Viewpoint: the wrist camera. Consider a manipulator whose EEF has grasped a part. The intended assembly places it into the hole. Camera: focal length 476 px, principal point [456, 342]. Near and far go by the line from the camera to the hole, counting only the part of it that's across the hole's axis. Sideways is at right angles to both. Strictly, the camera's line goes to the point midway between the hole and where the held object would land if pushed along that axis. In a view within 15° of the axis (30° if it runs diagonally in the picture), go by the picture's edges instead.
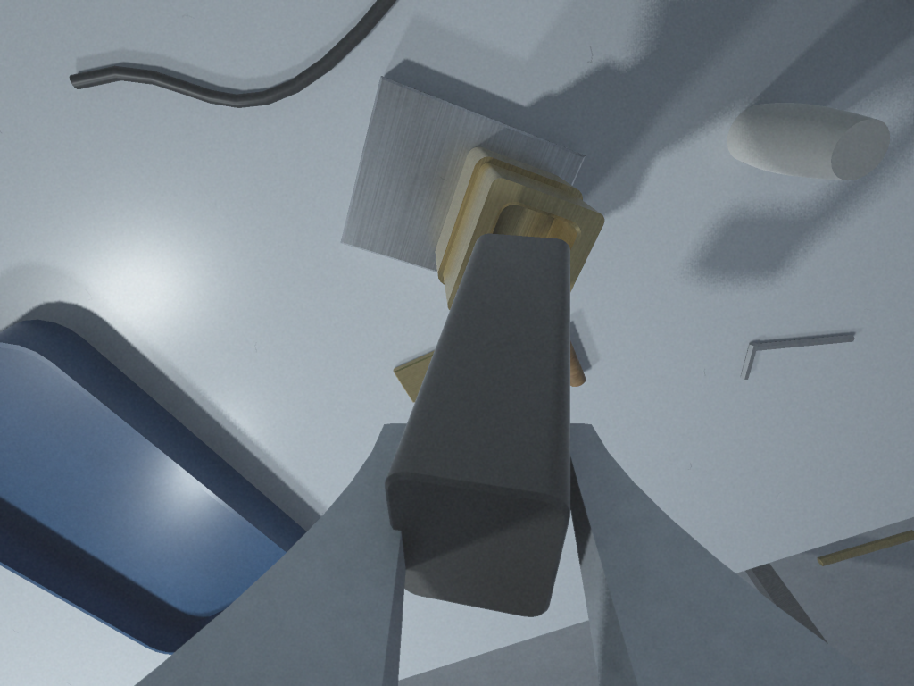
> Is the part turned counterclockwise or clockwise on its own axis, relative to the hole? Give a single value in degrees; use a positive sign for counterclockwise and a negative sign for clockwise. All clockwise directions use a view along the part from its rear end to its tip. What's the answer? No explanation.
19.1
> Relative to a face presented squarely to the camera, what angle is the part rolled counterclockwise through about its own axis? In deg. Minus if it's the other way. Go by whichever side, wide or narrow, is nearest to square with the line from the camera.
4.4
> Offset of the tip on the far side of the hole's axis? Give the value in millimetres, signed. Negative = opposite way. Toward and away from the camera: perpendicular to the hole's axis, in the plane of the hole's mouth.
-3.0
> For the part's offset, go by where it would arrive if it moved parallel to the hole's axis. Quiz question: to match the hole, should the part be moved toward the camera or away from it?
Away from it
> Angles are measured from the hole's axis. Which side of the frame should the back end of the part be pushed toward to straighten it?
Right
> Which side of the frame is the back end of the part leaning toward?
Left
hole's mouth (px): [523, 264]
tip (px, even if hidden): [518, 289]
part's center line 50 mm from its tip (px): [496, 417]
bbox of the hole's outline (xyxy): [467, 201, 582, 320]
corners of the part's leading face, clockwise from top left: [478, 234], [569, 241], [555, 339], [475, 330]
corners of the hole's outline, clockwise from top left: [505, 201], [582, 228], [538, 320], [467, 299]
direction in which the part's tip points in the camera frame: [0.19, -0.58, 0.79]
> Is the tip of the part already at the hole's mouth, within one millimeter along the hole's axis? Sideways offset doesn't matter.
no
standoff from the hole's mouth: 20.7 mm
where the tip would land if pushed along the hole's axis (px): [506, 264]
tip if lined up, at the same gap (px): [538, 290]
